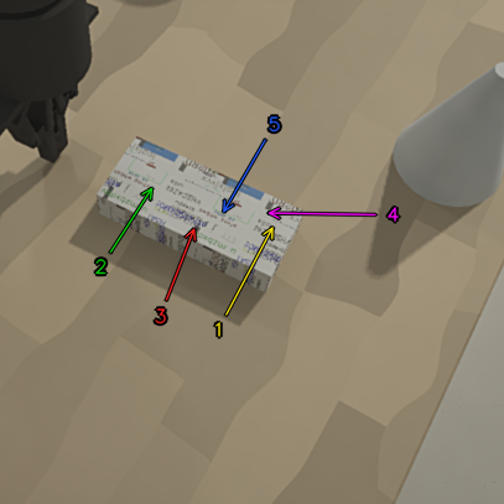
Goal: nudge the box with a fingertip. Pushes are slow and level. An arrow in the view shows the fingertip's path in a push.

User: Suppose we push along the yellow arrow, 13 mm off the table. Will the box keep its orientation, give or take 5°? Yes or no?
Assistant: No
